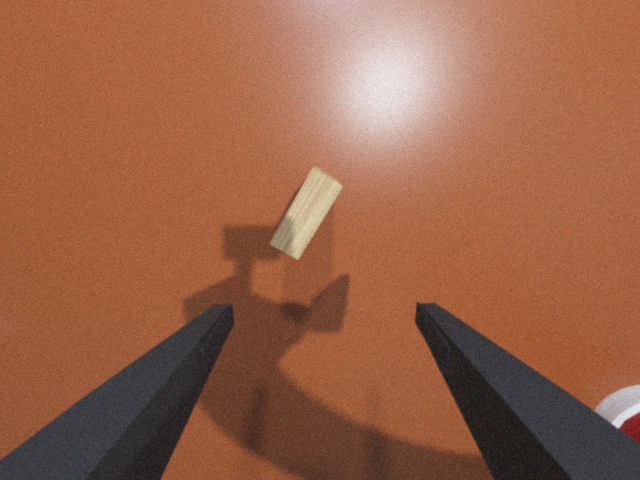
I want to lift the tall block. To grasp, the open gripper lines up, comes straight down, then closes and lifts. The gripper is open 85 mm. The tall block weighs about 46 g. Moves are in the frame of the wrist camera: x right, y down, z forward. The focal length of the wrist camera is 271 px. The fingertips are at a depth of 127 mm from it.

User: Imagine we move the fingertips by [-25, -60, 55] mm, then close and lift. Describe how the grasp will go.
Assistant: It's held firmly, and lifts cleanly.
